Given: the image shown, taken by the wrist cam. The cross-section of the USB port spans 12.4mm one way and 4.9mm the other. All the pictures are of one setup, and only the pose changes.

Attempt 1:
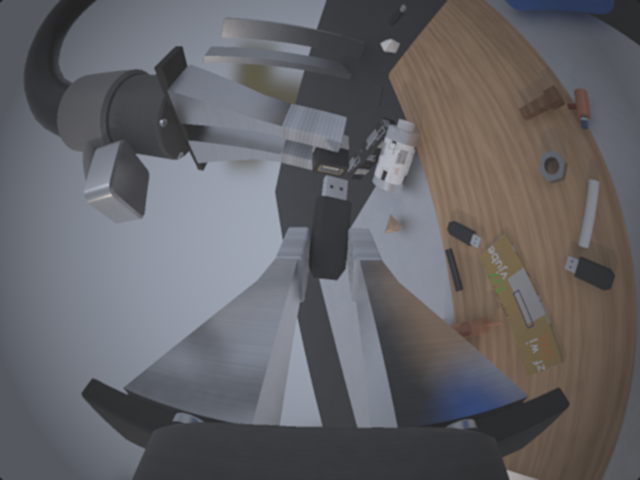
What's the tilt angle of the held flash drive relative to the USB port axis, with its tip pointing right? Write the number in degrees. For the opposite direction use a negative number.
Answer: 5
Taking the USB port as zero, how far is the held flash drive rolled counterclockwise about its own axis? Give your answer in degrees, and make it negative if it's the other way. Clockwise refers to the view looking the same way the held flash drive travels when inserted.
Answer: -1
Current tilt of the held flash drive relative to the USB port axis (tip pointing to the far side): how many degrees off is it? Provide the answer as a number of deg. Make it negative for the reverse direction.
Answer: -5
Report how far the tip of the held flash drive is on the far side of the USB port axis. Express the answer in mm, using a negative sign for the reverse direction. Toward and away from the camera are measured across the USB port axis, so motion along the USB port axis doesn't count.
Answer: -8.1
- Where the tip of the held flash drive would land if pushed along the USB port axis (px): [335, 162]
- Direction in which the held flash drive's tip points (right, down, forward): [0.11, -0.98, 0.17]

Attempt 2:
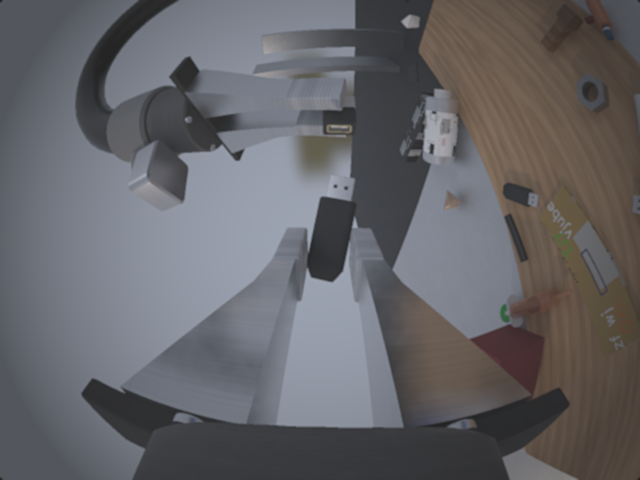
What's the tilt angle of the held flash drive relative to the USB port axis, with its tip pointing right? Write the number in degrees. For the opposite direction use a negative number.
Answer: 12
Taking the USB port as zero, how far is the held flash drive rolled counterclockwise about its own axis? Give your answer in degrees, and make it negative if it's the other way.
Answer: 6
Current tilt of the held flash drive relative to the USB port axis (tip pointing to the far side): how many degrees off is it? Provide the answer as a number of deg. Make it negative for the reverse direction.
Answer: -14
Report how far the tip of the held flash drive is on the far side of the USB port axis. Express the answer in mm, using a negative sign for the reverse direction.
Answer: -2.6
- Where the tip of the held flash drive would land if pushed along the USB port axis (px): [341, 126]
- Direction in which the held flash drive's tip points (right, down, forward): [0.21, -0.98, 0.01]

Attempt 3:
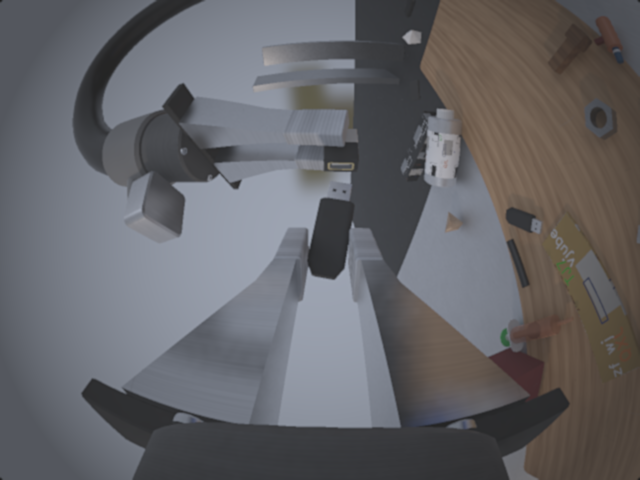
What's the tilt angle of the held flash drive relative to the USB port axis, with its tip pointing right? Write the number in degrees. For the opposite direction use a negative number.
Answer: 9
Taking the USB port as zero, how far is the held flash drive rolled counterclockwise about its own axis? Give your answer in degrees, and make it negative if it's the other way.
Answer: 0
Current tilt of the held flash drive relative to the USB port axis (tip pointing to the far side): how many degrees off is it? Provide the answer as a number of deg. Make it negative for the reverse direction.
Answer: 2
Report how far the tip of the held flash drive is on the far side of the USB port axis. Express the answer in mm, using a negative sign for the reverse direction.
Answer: 3.9
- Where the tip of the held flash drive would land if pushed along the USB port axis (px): [340, 170]
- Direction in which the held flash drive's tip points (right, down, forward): [0.19, -0.92, 0.34]

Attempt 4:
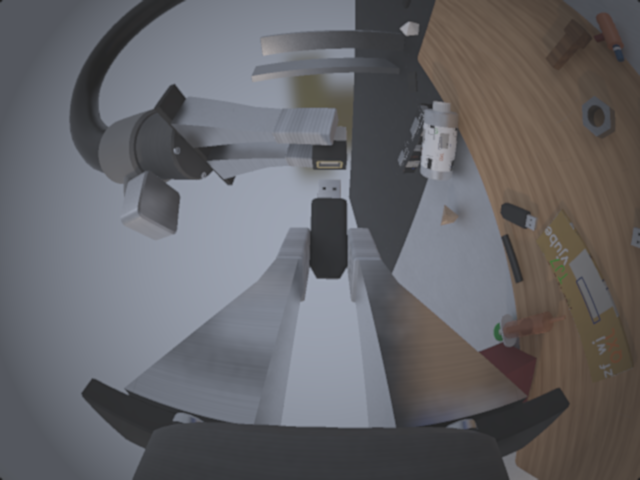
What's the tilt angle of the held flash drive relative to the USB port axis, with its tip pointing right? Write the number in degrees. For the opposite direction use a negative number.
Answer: 0
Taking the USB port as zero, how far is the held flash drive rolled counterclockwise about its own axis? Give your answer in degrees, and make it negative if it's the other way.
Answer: 0
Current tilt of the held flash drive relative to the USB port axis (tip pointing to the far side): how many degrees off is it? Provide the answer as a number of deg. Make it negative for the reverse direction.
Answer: 0
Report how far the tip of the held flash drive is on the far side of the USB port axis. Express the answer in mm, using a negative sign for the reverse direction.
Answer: 0.0
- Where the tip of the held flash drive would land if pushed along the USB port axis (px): [329, 164]
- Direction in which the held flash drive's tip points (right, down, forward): [0.02, -0.96, 0.27]

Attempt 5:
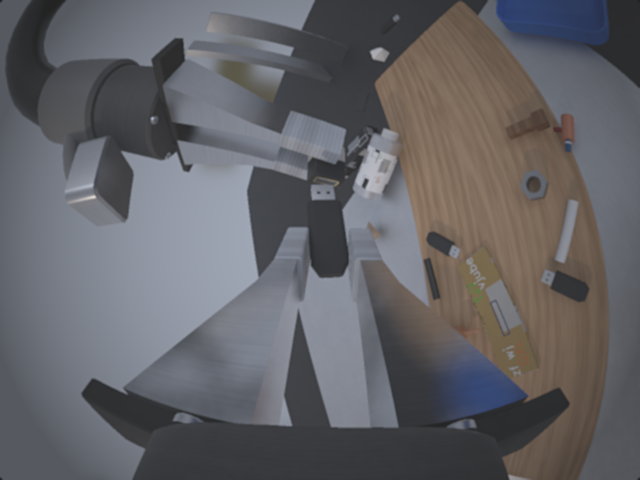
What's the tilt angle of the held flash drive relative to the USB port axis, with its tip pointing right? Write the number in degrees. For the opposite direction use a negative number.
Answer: -6
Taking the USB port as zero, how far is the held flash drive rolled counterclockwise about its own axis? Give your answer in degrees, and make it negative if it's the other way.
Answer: 19
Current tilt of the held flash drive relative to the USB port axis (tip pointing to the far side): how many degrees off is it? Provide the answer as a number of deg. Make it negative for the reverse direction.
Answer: 10
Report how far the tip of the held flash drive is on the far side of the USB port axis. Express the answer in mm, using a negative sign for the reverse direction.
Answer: 0.1
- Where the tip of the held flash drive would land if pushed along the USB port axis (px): [322, 181]
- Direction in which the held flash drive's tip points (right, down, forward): [-0.08, -0.90, 0.44]

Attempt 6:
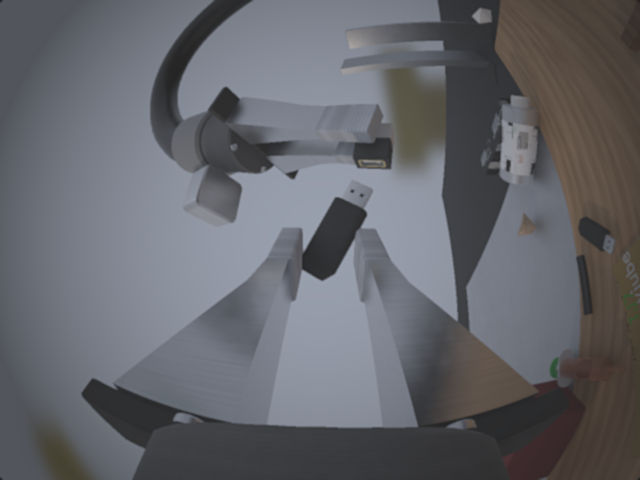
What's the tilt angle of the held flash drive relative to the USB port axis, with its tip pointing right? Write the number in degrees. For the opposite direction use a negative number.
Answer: 19
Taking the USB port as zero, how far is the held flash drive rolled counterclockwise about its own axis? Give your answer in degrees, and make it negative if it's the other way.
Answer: -8
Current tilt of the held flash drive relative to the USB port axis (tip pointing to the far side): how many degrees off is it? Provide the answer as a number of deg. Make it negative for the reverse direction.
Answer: -5
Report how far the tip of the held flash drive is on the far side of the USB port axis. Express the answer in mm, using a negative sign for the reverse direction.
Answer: 1.2
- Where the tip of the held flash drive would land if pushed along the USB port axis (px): [365, 163]
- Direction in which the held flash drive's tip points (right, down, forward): [0.49, -0.87, 0.07]

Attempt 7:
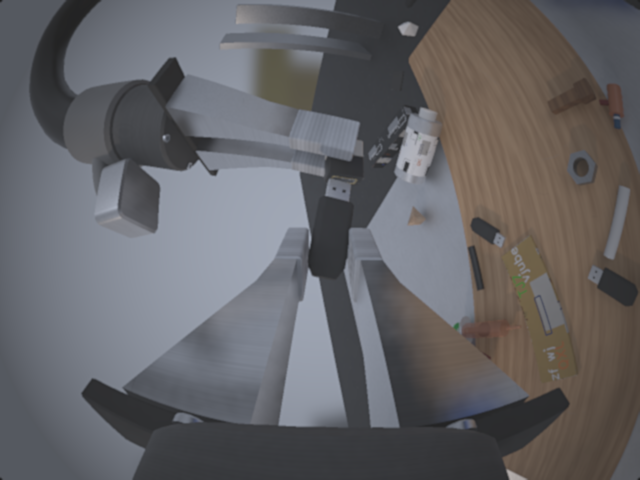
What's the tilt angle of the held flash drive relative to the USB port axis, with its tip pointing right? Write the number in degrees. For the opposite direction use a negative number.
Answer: 7
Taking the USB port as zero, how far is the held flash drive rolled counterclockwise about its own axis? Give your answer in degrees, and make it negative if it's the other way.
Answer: 1
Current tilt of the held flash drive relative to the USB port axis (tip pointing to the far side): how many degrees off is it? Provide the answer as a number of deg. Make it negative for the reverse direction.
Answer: 7
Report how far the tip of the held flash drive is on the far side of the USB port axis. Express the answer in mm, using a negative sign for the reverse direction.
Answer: 1.0
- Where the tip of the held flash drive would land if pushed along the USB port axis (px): [339, 180]
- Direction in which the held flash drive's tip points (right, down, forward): [0.17, -0.94, 0.29]
